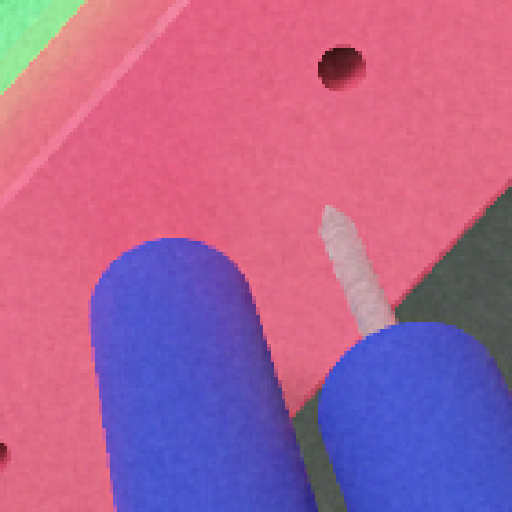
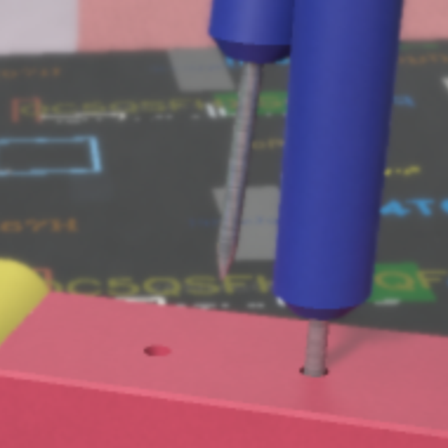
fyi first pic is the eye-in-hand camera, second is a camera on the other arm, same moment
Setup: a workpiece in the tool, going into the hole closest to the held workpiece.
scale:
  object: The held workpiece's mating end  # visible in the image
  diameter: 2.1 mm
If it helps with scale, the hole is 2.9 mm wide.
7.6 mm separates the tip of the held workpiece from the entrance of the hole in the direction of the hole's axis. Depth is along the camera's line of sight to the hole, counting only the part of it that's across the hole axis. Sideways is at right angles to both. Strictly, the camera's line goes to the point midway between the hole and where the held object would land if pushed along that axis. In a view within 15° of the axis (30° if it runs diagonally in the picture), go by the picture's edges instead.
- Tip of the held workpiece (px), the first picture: [327, 207]
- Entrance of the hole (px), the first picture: [342, 69]
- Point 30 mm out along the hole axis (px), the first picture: [423, 229]
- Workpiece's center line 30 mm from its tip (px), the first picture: [436, 464]
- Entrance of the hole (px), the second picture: [157, 350]
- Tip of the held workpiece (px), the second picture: [222, 279]
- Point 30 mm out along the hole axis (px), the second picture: [169, 61]
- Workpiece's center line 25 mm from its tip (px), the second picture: [258, 26]
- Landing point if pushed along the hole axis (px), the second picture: [218, 347]
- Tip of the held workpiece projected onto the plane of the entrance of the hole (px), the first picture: [311, 168]
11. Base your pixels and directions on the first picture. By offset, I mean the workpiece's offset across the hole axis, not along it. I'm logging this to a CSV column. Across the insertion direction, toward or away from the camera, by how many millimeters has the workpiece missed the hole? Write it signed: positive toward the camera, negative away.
-4.9
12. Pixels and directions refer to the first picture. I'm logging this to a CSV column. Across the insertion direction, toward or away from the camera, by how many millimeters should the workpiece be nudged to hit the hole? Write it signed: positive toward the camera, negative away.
4.9
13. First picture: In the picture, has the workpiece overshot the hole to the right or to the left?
It has overshot to the left.
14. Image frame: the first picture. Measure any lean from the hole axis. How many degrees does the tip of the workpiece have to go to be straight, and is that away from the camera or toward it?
7.2°, away from the camera
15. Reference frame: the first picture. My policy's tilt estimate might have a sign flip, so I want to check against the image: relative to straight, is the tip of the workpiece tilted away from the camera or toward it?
The tip is tilted toward the camera.
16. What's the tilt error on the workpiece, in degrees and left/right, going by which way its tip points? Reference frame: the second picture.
4.5° left
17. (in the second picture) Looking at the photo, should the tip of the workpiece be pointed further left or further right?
It should be pointed further right.
